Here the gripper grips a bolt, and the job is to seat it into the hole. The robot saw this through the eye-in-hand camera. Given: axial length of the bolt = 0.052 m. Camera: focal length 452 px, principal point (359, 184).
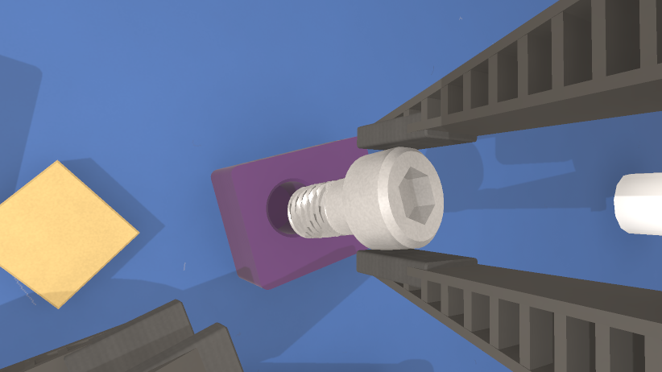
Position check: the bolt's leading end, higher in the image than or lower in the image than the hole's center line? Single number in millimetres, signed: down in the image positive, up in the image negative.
1.6

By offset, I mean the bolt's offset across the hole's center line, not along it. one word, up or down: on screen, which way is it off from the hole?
down

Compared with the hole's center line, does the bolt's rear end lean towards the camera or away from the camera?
away

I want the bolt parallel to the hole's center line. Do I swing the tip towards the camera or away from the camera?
away

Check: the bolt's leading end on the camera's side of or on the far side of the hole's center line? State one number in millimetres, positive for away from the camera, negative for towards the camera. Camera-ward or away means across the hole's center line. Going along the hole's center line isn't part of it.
1.2

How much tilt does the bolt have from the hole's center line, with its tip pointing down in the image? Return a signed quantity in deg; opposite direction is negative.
7.7

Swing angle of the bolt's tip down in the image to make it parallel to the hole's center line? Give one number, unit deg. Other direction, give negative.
-7.7

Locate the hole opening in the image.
(294, 207)

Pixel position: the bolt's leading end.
(307, 212)

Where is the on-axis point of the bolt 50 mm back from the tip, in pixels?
(412, 196)

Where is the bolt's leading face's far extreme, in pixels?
(325, 214)

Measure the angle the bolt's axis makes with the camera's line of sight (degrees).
39.3 degrees

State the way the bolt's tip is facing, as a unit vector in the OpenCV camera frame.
[-0.71, 0.14, 0.69]

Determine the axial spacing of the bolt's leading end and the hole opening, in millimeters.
9.2 mm

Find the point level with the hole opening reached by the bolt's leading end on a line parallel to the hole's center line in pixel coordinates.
(296, 212)
